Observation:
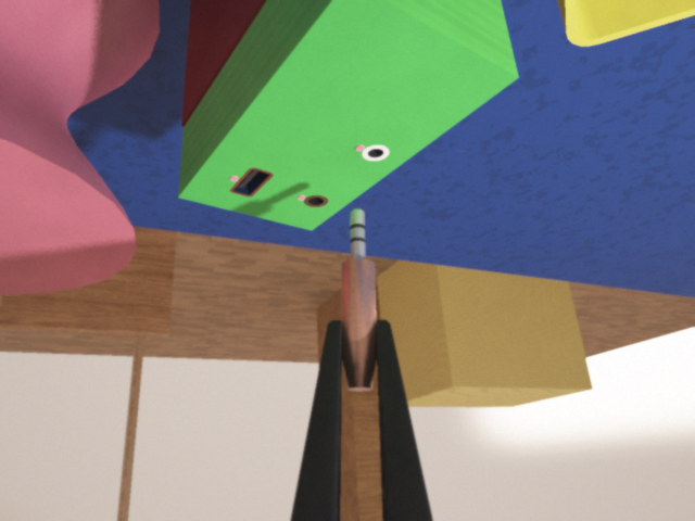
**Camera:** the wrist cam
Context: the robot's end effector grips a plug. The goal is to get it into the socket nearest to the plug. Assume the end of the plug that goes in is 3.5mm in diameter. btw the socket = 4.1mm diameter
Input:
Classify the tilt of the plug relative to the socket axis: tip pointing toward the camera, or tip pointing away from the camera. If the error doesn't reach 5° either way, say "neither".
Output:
neither
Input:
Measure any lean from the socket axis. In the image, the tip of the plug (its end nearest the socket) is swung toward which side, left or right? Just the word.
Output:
right
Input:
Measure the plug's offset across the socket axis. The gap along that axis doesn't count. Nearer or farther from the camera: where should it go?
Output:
nearer
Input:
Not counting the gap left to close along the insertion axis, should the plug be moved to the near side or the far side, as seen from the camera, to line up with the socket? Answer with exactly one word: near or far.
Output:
near
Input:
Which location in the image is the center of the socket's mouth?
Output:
(375, 153)
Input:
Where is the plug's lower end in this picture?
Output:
(357, 211)
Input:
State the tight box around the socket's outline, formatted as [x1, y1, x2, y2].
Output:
[367, 148, 384, 157]
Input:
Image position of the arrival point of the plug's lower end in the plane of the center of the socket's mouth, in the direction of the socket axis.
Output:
(353, 160)
